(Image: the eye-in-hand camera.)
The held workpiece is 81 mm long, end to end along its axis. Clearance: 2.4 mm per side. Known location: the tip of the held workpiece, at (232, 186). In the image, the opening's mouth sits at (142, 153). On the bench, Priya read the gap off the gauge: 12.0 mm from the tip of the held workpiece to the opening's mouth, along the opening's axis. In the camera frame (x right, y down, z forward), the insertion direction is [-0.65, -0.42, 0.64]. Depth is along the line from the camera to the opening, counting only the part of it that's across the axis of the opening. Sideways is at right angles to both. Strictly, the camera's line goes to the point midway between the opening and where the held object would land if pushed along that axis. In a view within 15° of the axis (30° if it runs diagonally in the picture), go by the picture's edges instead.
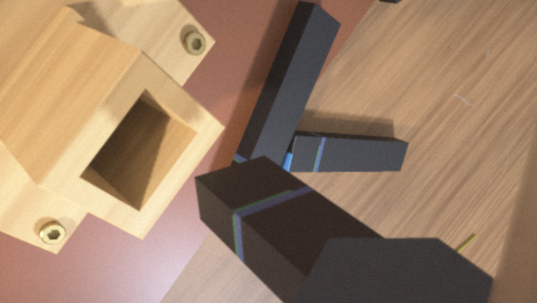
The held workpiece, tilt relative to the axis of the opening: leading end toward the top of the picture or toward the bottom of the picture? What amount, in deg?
4° up
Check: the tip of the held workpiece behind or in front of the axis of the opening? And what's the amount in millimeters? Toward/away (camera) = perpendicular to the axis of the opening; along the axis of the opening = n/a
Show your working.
Leading end at (232, 186), opening at (142, 153)
Gap along the axis ≈ 12.0 mm
Pushed straight in, it lands at (202, 167)
Its miss has a component of 57.3 px away from the viewer
Scale that way ≈ 4.17 px/mm
Offset = 57.3 / 4.17 = 13.7 mm
So: 13.7 mm behind
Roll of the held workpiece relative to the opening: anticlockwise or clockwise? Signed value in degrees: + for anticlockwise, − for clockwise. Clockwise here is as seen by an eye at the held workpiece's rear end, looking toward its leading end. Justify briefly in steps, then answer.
Across its leading end, its midline runs from (196, 198) to (264, 175)
Matched to the opening, that would run from (207, 216) to (256, 156)
So it's rolled about 40° clockwise
So: -40
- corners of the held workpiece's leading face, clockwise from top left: (193, 176), (263, 154), (265, 195), (199, 218)
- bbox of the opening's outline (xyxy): [78, 88, 198, 211]
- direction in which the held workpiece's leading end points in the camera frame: [-0.60, -0.48, 0.64]
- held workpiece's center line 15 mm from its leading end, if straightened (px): (275, 215)
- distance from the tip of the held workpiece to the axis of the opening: 14.5 mm
